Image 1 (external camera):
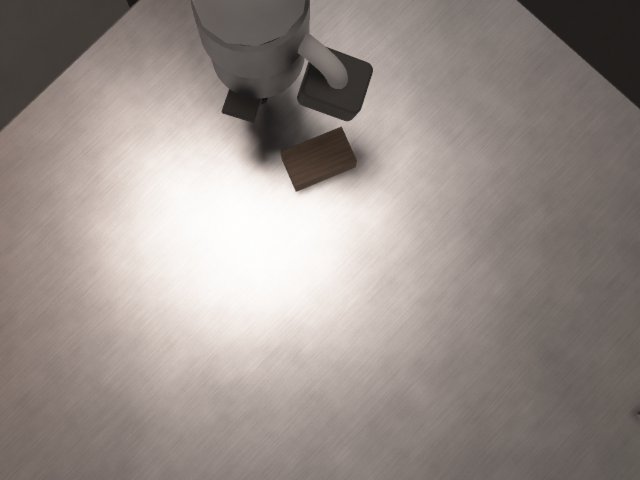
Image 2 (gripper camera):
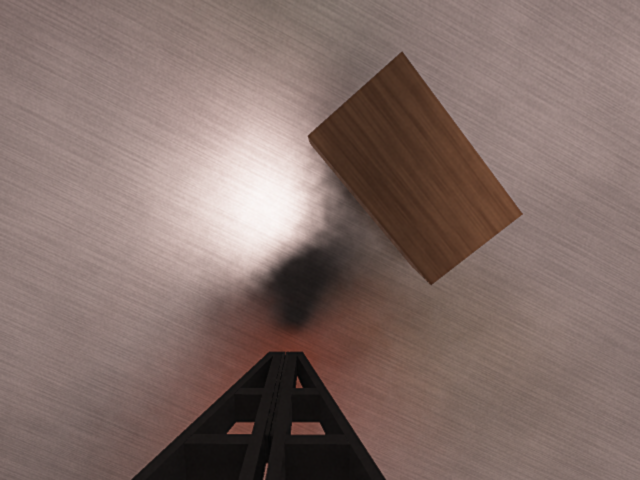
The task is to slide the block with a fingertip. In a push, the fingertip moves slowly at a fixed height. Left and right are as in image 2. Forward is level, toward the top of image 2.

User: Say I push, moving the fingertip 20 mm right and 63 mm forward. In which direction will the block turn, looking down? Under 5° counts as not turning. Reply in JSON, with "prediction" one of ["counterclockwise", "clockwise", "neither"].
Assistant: {"prediction": "clockwise"}

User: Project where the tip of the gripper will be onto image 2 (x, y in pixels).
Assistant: (357, 142)

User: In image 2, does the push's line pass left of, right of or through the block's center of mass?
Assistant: Left of it
